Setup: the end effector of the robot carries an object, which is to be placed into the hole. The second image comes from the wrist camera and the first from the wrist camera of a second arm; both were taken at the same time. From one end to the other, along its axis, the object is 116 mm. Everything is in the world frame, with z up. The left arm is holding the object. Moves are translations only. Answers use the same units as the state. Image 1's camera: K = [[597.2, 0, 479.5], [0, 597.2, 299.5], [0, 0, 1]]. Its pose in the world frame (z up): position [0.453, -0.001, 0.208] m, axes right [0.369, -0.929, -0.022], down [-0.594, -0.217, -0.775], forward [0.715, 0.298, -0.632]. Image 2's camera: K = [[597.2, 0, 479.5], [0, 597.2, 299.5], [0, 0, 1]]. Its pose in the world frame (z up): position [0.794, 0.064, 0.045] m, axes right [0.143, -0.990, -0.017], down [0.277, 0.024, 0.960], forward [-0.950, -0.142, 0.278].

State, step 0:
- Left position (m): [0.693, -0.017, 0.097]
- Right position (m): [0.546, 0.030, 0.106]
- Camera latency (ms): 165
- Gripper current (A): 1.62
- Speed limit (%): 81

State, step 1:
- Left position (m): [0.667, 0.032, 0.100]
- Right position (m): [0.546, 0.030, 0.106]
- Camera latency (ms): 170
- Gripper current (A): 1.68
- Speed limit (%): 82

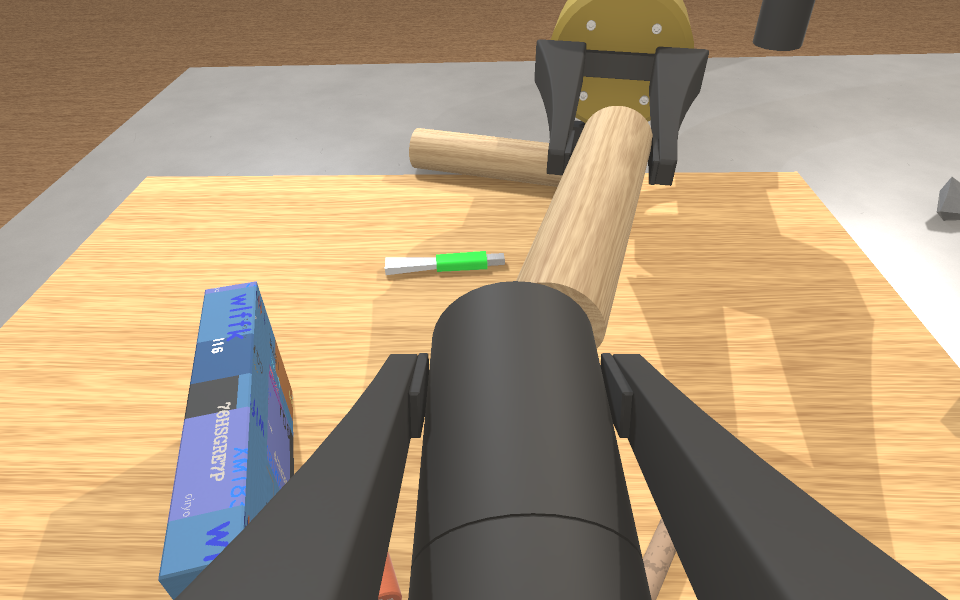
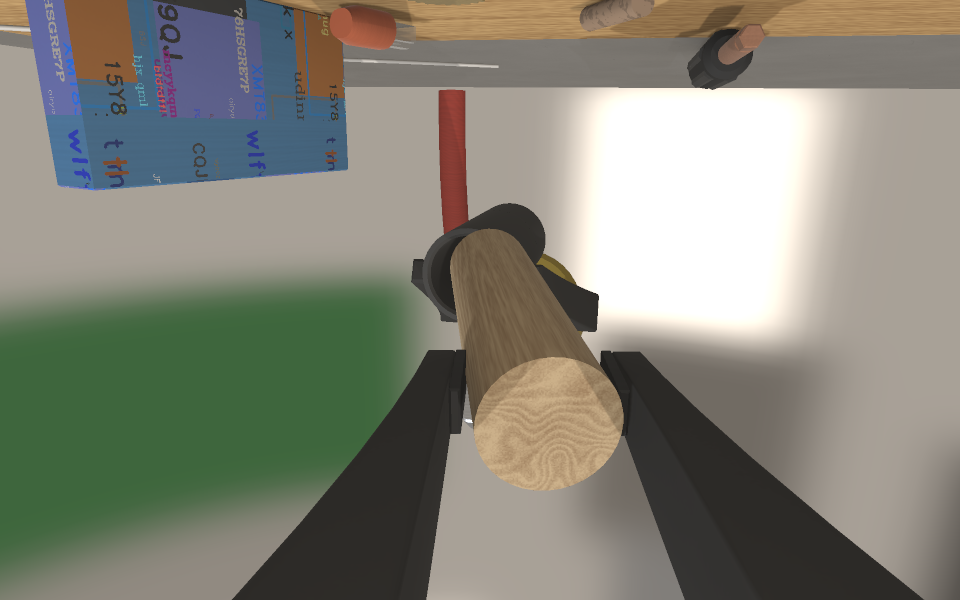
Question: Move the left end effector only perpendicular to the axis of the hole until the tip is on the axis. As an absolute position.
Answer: [0.662, 0.044, 0.109]

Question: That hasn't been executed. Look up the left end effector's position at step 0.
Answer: [0.693, -0.017, 0.097]

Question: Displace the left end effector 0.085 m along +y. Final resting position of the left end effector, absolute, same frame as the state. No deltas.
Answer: [0.667, 0.117, 0.100]
